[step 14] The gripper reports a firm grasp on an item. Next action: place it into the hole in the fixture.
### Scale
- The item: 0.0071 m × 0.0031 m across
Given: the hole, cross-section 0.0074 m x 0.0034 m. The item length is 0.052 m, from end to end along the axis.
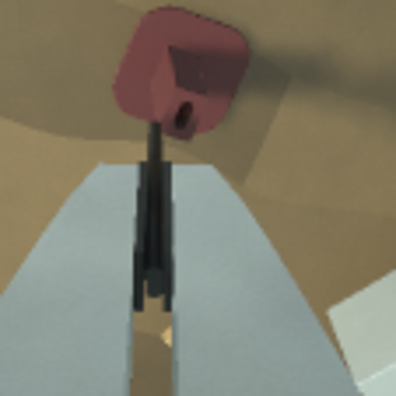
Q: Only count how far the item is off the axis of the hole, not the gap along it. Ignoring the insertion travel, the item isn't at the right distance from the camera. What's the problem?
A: It's too far from the camera.
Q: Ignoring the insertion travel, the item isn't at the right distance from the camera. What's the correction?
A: Bring it closer to the camera.
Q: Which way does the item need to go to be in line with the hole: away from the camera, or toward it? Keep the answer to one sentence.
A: It needs to go toward the camera.
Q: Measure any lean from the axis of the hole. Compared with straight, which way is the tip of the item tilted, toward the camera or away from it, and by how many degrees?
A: Toward the camera, 2°
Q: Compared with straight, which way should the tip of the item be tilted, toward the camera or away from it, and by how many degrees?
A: Away from the camera, 2°
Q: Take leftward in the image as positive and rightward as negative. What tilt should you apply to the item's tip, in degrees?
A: 4°
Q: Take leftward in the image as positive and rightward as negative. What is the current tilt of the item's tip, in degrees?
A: -4°
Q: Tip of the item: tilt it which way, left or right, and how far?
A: 4° to the left
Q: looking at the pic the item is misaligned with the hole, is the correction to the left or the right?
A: to the right
